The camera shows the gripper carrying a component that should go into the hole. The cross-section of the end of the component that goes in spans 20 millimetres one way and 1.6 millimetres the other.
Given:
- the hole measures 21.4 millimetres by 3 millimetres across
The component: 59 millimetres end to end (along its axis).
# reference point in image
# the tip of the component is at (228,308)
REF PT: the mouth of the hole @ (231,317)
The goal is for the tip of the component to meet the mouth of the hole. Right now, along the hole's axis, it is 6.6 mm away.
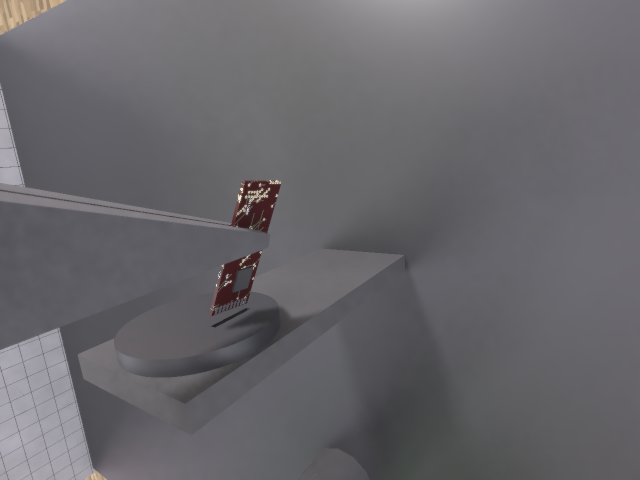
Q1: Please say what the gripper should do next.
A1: Tilt the component's back end 19.1 degrees left and 15.4 degrees away from the camera, pivoting on its tip. Move the component 0.7 mm right and 6.3 mm away from the camera. Then slide it straight in.
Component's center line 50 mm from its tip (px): (257,201)
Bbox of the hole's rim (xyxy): [210, 307, 251, 327]
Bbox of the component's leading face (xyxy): [208, 301, 247, 316]
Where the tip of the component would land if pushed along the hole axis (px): (231,322)
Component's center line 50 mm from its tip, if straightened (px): (211,192)
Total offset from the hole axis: 6.4 mm
